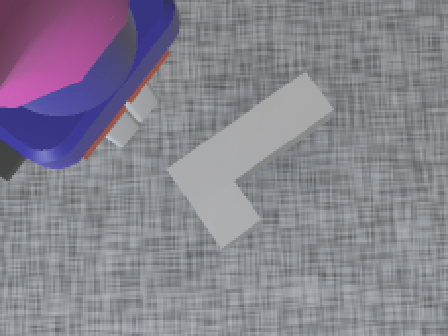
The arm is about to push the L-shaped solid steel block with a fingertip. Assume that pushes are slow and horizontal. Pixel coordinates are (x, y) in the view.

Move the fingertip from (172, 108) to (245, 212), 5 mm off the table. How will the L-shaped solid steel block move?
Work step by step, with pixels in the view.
In the view, it goes mostly down.
The center of mass is at (246, 158).
The push's line passes left of the center of mass.
Pushing down, left of the center of mass, turns it counterclockwise.
Answer: It slides, and turns counterclockwise by about 45° (seen from above).
